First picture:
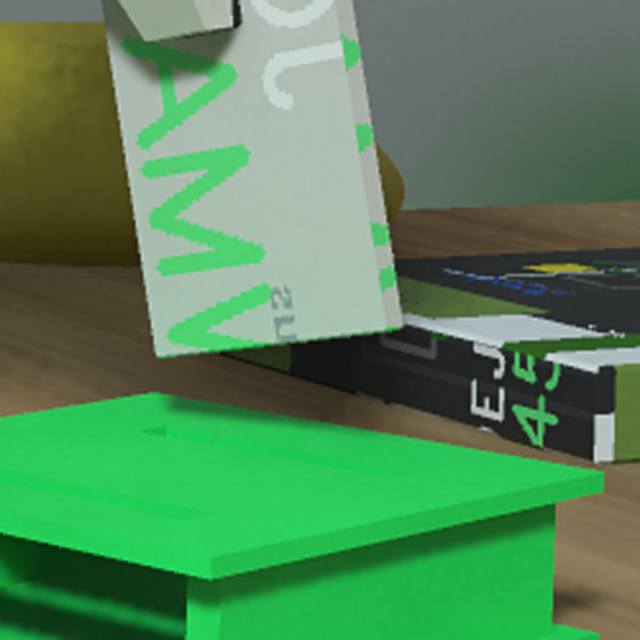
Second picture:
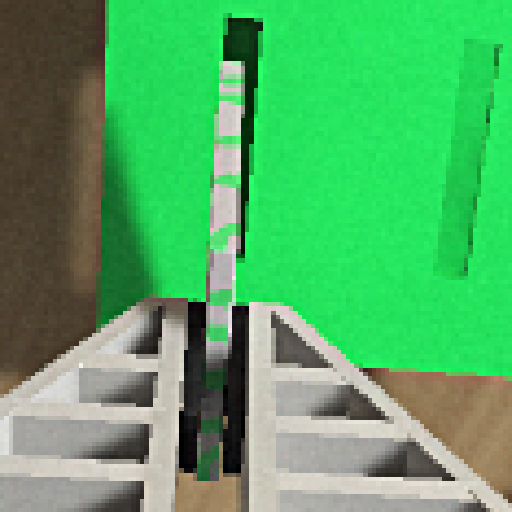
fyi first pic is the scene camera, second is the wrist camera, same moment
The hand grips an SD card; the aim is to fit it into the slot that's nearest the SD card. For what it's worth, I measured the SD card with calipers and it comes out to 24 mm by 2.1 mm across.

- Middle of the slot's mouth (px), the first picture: (273, 451)
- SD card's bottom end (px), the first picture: (276, 344)
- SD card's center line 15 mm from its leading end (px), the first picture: (247, 158)
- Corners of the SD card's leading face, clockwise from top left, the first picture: (156, 358), (173, 355), (403, 328), (387, 331)
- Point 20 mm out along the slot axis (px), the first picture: (280, 202)
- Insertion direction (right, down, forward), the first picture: [-0.02, 0.99, 0.10]
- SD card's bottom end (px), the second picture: (224, 173)
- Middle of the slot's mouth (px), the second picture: (234, 142)
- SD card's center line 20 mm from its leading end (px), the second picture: (218, 289)
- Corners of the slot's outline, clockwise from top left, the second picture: (225, 15), (262, 19), (244, 260), (209, 257)
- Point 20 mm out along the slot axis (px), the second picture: (228, 206)
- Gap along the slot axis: 8 mm
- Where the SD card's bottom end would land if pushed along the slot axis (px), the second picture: (226, 148)
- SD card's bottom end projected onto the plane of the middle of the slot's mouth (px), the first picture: (273, 448)
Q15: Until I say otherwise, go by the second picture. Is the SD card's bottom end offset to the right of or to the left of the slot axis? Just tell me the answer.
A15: Left
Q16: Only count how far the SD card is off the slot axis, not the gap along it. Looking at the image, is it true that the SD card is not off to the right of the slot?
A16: Yes
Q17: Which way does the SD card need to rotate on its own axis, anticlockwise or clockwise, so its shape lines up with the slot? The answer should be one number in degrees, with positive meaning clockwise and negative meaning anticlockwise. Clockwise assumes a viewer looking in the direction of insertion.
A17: 0
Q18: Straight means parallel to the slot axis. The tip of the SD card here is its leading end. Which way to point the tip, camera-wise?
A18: Away from the camera.
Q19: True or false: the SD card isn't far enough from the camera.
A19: False
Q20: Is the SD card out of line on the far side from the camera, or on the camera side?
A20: On the far side from the camera, 1 mm.
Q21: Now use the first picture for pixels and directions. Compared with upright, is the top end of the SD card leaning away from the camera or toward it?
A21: away
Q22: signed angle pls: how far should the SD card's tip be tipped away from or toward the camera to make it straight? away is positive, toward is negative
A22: +7°
